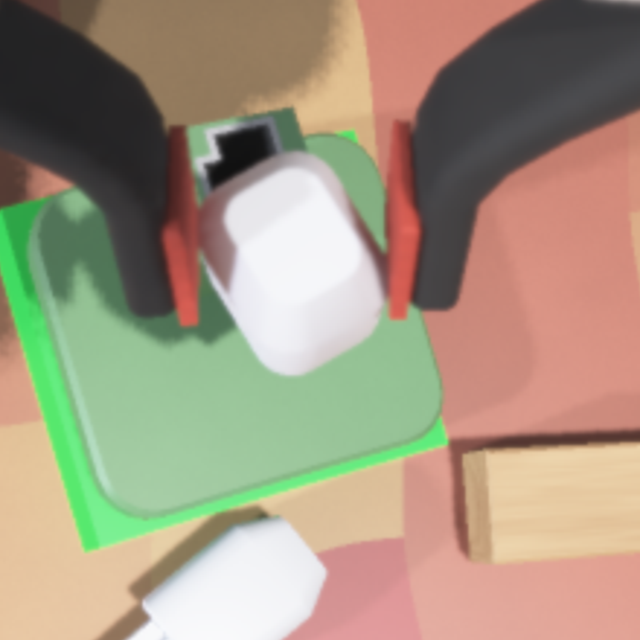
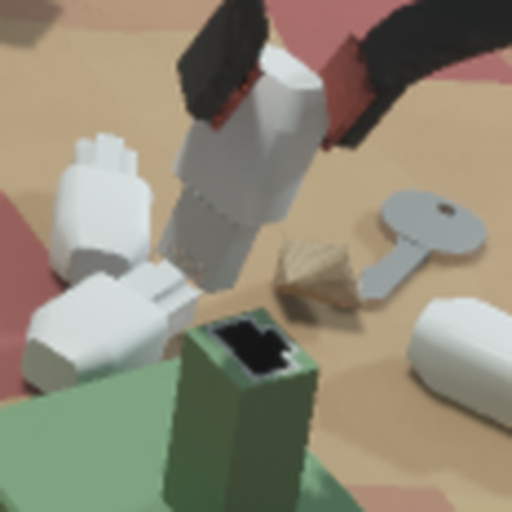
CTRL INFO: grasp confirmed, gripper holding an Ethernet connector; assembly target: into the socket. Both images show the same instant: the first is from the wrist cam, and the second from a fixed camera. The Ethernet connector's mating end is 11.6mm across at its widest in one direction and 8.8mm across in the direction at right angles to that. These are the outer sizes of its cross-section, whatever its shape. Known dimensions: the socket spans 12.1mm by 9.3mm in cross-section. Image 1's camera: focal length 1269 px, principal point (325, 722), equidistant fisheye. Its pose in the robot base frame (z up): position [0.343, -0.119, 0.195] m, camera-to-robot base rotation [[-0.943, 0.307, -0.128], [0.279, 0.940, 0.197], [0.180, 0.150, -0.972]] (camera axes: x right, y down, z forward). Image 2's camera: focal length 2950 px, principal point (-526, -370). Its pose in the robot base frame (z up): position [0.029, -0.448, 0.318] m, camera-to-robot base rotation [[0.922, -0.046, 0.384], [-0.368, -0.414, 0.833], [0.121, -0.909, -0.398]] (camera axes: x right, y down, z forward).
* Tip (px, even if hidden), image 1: (293, 310)
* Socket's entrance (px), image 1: (254, 174)
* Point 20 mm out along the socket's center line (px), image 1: (301, 119)
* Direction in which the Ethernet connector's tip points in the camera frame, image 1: [-0.02, -0.15, 0.99]
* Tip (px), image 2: (193, 270)
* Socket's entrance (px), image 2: (252, 347)
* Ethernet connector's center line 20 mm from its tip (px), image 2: (239, 168)
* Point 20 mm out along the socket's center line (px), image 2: (268, 244)
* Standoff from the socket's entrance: 2 mm
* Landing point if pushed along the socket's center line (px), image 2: (192, 279)
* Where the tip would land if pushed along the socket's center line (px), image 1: (289, 313)
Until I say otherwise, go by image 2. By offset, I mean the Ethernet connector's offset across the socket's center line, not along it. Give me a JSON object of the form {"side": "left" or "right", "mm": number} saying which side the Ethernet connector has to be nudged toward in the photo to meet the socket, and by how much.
{"side": "right", "mm": 11}
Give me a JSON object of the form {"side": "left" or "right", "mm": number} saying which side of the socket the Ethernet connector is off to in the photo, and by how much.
{"side": "left", "mm": 11}
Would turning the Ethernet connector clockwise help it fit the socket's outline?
Yes.
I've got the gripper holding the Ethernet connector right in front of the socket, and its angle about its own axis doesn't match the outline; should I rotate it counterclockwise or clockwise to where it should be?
Rotate it 14° clockwise.
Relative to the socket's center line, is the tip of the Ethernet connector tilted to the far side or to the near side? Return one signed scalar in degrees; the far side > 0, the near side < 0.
-8
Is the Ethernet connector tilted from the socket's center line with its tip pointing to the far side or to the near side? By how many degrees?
8° to the near side
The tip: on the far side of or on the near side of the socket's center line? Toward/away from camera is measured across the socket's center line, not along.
Far side
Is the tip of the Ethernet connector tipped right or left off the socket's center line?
Left
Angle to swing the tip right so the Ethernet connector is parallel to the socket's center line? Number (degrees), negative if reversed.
14
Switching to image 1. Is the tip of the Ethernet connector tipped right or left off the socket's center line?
Right
